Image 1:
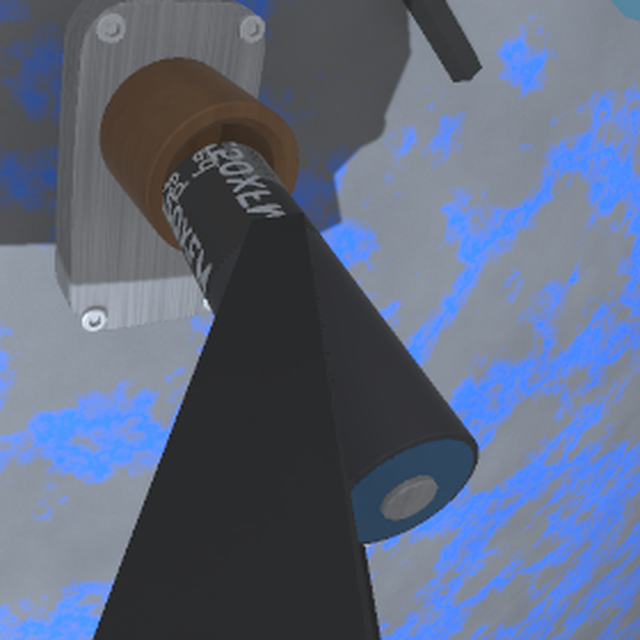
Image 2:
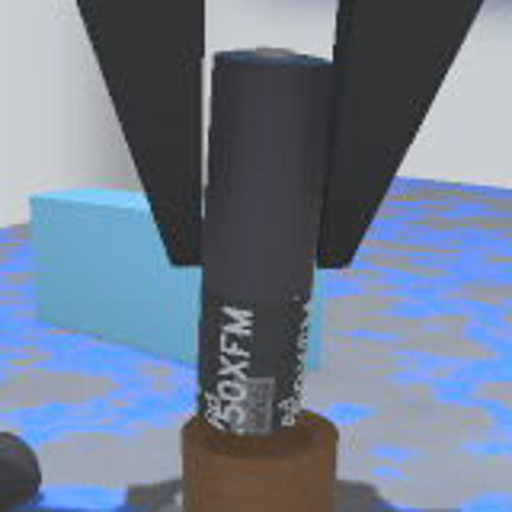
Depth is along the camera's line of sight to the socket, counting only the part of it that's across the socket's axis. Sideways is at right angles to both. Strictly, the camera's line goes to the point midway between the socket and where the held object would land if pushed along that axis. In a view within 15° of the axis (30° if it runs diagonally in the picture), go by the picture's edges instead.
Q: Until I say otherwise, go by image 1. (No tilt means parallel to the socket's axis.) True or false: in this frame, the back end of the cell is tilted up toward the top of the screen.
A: False
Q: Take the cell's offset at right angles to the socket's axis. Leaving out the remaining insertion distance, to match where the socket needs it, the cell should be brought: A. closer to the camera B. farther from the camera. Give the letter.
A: B
